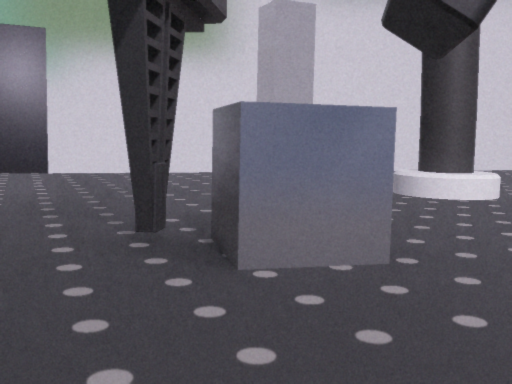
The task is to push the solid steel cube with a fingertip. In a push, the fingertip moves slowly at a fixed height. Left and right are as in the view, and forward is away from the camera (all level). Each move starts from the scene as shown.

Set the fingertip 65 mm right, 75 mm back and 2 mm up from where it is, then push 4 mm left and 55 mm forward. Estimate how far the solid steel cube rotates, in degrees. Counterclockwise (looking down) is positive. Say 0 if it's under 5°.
0

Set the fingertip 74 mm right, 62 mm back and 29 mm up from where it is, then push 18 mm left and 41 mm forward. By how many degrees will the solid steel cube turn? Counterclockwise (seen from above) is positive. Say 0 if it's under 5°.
-16

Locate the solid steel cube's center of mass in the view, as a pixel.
(293, 180)

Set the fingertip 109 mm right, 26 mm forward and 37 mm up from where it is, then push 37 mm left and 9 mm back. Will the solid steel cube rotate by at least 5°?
Yes.

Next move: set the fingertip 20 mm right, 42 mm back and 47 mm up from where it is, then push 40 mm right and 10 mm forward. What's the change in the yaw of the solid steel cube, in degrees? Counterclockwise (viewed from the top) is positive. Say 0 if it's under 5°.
27

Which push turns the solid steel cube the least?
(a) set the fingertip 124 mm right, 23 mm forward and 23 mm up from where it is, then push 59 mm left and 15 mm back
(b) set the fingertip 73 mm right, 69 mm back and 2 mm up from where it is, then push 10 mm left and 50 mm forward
(b)

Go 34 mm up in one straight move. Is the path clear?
Yes
